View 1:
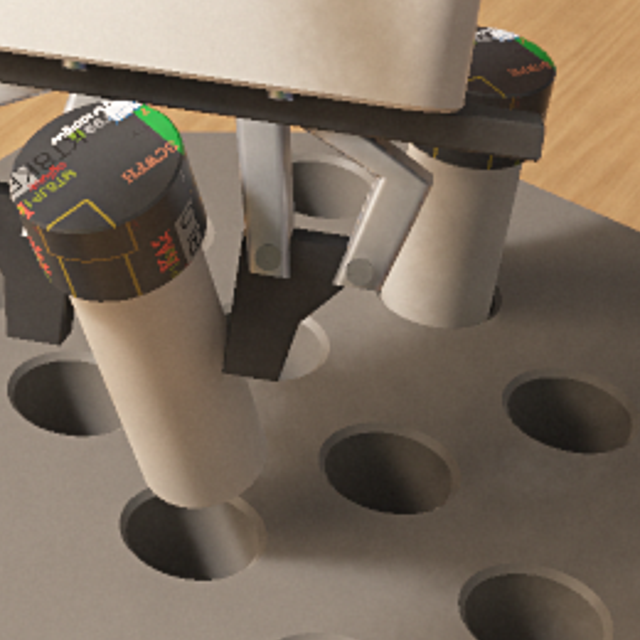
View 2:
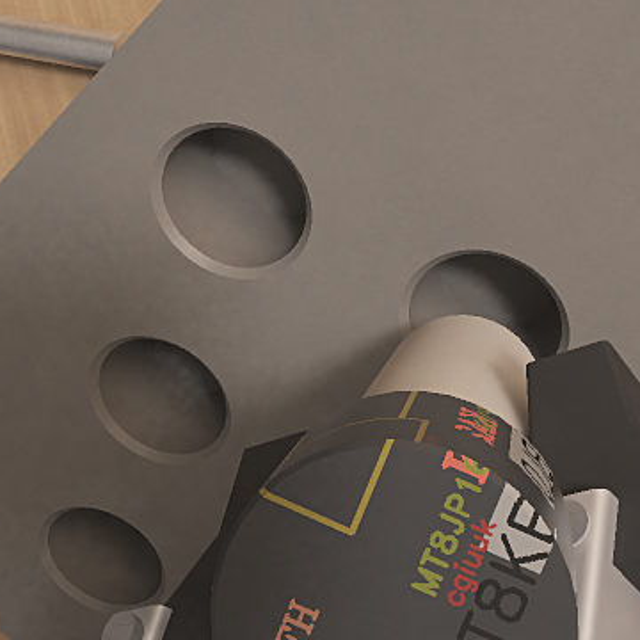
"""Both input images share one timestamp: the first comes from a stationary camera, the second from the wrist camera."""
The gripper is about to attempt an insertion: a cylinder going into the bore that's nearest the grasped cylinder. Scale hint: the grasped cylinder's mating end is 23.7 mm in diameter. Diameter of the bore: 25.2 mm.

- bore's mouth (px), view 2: [482, 327]
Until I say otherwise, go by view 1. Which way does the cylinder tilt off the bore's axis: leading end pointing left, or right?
right
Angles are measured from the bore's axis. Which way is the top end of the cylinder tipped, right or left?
It's tipped left.
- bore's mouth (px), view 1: [193, 529]
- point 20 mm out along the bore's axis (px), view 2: [455, 398]
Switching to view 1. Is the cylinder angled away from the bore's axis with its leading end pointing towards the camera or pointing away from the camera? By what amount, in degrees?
16° away
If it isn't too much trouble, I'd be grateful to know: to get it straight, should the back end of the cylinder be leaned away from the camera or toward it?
Away
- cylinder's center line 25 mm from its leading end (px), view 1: [173, 372]
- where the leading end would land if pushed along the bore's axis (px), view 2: [485, 332]
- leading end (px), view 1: [204, 454]
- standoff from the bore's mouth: 18 mm
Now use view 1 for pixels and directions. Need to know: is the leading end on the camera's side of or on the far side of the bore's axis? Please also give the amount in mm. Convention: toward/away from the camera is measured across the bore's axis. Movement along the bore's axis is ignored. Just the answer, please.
1 mm to the far side
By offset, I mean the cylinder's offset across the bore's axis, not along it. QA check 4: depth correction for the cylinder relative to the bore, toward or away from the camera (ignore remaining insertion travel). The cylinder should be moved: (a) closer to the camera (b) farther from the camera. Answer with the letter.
a
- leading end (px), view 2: [462, 394]
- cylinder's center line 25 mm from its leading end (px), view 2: [448, 438]
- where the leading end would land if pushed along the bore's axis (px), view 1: [194, 526]
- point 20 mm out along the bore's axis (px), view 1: [204, 448]
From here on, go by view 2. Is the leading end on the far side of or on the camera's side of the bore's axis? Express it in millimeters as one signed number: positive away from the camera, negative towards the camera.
1
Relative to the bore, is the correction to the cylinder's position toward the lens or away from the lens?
Toward the lens
